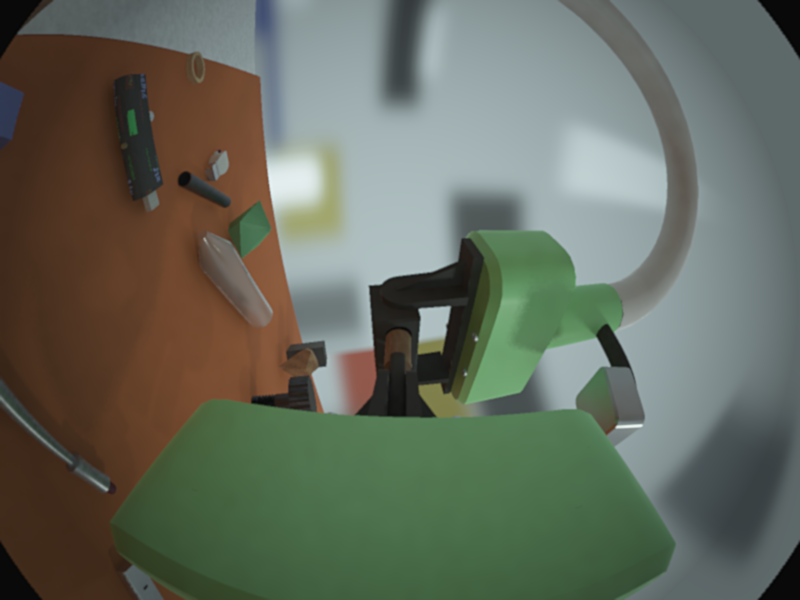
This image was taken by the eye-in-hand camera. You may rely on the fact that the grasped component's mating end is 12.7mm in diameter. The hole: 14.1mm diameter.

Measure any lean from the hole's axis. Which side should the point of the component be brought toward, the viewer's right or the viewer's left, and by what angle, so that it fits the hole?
The viewer's left, 9°
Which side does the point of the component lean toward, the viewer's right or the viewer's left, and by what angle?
The viewer's right, 9°
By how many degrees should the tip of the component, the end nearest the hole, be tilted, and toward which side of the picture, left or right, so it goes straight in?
9° to the left
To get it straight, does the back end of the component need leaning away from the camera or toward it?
Away from the camera
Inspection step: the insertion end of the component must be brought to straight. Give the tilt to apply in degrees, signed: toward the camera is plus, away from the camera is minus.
4°
